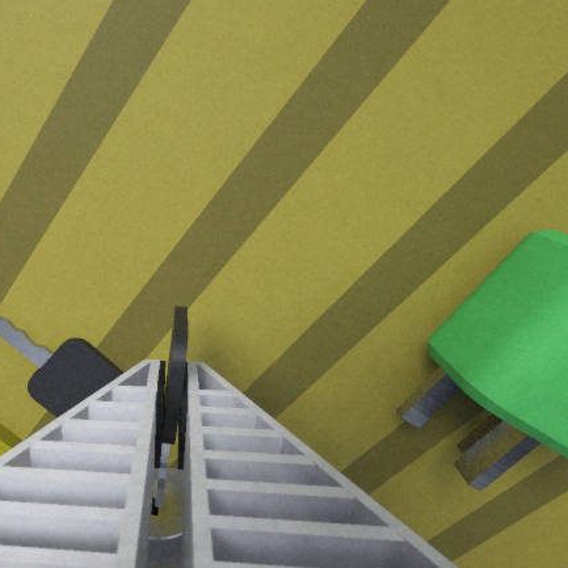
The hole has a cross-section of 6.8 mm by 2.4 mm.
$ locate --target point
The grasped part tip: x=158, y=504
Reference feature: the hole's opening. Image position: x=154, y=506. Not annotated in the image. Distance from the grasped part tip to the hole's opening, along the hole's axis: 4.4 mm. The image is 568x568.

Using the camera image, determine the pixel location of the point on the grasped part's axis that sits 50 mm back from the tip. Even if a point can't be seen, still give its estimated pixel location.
x=180, y=329
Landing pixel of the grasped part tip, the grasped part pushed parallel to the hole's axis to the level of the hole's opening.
x=156, y=516
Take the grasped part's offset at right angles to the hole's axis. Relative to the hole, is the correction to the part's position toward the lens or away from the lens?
Away from the lens
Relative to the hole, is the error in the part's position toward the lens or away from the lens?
Toward the lens
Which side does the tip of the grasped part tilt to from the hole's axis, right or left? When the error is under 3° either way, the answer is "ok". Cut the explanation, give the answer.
ok
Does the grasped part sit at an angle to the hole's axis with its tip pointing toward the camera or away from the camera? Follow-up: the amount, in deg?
0°
